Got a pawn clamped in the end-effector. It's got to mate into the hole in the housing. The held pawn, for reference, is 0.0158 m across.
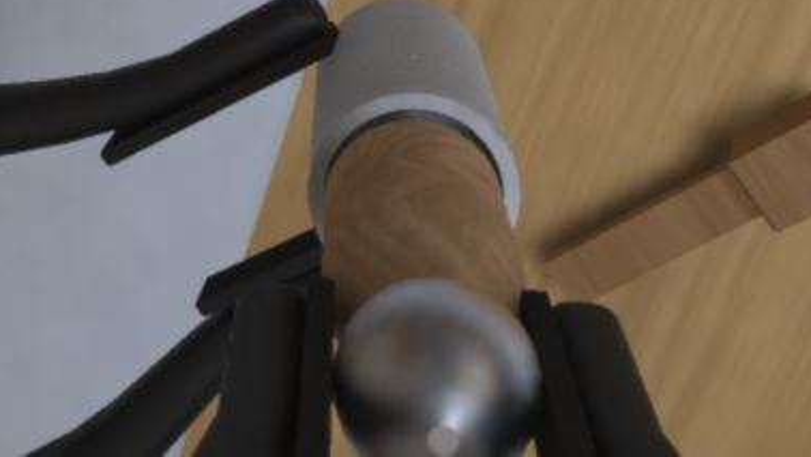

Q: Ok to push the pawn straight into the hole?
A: Yes. It's lined up and straight, so guide it straight in.
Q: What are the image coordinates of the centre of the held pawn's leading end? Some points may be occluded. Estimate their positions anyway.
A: (412, 202)
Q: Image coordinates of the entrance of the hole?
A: (413, 194)
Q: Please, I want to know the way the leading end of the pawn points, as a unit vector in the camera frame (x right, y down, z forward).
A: [0.07, -0.17, 0.98]
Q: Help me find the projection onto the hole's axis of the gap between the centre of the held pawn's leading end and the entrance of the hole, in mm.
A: 2.0
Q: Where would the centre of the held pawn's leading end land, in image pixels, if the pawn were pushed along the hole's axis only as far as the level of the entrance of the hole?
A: (411, 194)
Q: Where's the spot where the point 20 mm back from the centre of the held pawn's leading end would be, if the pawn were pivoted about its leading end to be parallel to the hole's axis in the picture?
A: (423, 303)
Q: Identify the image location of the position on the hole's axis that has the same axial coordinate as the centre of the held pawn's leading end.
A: (414, 203)
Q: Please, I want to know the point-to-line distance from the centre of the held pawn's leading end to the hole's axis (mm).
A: 0.2
